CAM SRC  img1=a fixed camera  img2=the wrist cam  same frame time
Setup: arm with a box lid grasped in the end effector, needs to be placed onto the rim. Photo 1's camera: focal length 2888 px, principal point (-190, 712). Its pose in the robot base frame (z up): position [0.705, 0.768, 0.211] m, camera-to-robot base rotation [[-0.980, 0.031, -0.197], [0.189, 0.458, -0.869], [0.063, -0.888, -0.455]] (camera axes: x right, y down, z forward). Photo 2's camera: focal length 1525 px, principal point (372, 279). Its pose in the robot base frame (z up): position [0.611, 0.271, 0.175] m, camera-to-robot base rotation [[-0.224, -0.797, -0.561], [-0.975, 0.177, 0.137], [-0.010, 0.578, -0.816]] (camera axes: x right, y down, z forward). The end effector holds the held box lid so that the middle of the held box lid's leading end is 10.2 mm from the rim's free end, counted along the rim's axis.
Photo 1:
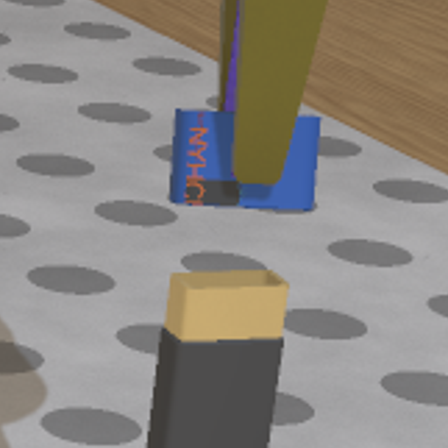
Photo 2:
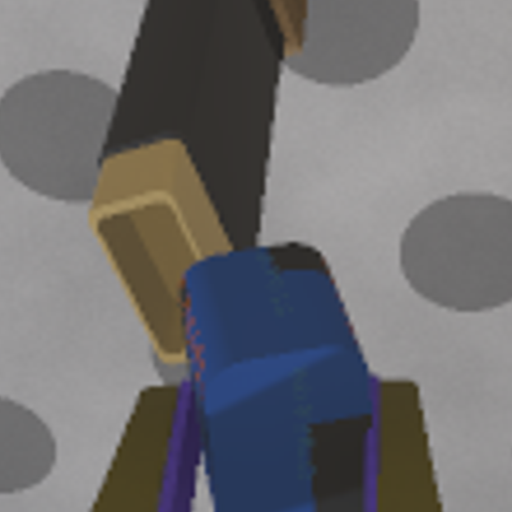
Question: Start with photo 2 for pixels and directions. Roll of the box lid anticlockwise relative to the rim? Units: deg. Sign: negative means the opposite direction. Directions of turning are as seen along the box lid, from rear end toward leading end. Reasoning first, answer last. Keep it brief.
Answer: Across its leading end, its midline runs from (188, 370) to (333, 345)
Matched to the rim, that would run from (193, 386) to (329, 329)
So it's rolled about 16° clockwise
Final answer: -16
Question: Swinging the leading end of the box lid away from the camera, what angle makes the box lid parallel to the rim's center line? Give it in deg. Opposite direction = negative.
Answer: -4
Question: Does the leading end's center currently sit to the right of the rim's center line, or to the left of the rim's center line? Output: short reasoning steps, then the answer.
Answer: Leading end at (261, 357), rim at (166, 280)
Gap along the axis ≈ 10.2 mm
Pushed straight on, it lands at (268, 293)
Its miss has a component of 103.3 px to the right
Scale that way ≈ 10.34 px/mm
Offset = 103.3 / 10.34 = 10.0 mm
Final answer: Right
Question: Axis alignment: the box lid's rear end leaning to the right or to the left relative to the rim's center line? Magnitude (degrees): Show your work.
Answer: Leading end at (261, 357)
10 mm back along its center line: (281, 425)
If it were straight, that would be at (253, 429)
The difference has a component of 27.2 px to the right
At about 11.55 px/mm, that's 27.2 / 11.55 = 2.4 mm
Its rear end leans asin(2.4 / 10) = 14° that way, so its leading end points to the left
Final answer: 14° right
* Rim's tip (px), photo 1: (230, 279)
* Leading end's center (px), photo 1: (240, 206)
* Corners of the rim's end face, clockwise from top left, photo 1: (168, 272), (270, 269), (291, 285), (188, 289)
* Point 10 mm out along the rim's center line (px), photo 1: (237, 223)
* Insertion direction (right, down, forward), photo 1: [-0.06, 0.89, 0.45]
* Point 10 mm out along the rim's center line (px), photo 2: (153, 344)
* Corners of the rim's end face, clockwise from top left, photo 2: (82, 211), (168, 187), (244, 345), (164, 367)
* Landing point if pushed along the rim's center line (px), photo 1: (232, 261)
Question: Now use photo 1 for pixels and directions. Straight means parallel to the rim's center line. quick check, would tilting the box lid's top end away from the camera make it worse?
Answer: yes
